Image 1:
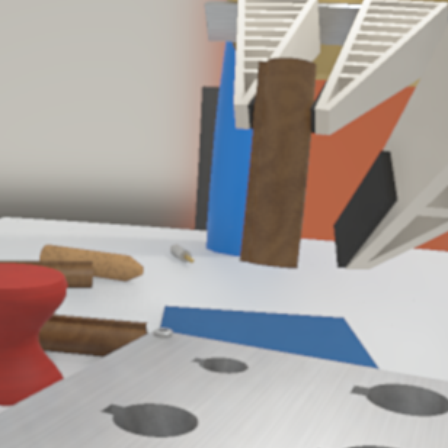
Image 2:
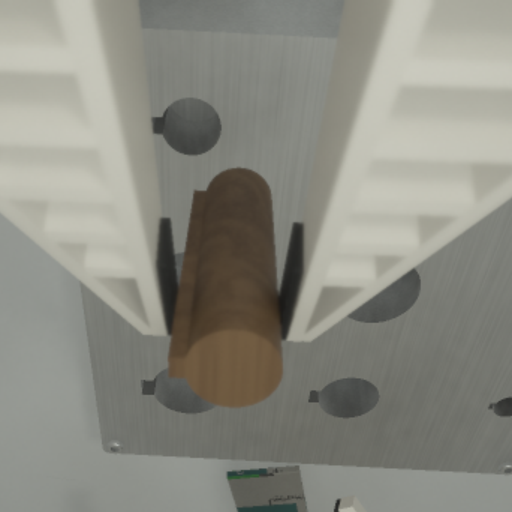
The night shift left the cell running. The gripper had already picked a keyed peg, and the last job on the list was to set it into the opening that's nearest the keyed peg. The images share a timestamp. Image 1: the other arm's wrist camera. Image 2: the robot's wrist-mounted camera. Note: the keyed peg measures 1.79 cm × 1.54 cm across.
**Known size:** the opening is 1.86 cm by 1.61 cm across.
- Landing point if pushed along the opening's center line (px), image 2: [240, 129]
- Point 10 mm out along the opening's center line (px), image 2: [188, 145]
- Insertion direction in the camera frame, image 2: [0.04, -0.71, 0.70]
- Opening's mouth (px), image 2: [191, 127]
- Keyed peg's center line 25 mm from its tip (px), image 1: [281, 183]
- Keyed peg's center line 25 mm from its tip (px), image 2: [236, 253]
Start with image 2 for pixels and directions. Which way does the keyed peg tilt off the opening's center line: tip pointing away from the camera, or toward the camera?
Away
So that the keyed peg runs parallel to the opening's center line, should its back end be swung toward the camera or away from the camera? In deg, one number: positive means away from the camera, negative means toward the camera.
8
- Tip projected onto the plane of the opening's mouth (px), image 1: [262, 372]
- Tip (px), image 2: [238, 200]
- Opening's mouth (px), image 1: [223, 365]
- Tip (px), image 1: [272, 265]
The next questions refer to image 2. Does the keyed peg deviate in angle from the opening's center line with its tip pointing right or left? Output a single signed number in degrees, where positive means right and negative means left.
1
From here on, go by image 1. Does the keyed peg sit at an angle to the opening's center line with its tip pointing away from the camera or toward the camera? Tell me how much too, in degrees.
7° toward
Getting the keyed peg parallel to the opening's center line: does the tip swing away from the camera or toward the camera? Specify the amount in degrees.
7° away
